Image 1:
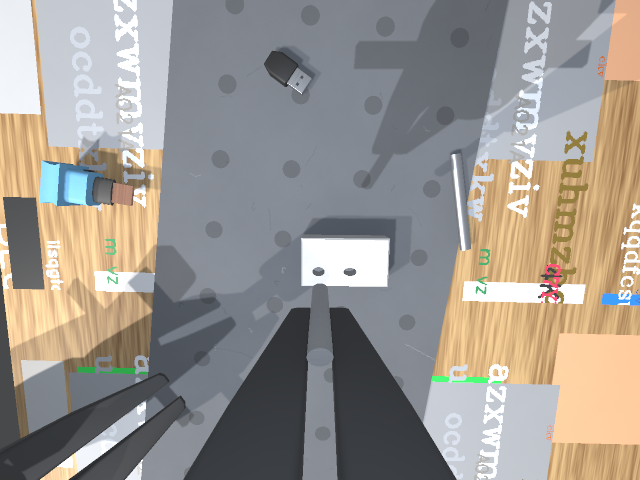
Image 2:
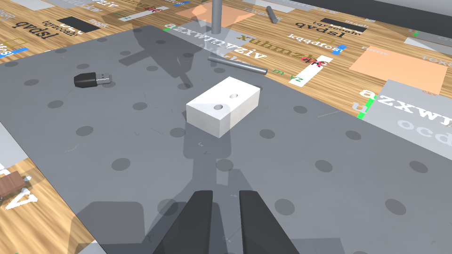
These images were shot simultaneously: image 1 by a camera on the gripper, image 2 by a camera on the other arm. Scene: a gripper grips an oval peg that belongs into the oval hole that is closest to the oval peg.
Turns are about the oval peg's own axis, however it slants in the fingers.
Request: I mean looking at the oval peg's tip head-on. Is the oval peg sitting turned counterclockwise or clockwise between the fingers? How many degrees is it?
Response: 1° clockwise
